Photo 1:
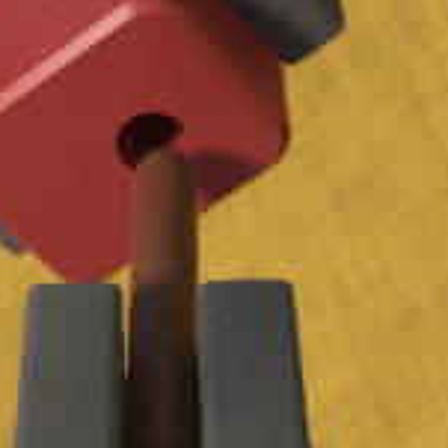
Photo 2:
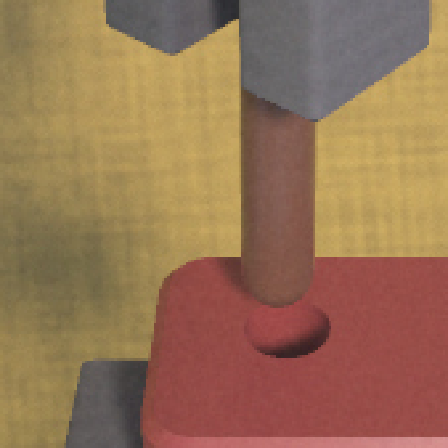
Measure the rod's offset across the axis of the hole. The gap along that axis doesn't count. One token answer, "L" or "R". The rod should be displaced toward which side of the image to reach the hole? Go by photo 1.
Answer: L

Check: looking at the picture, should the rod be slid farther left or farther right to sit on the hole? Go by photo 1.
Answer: Farther left
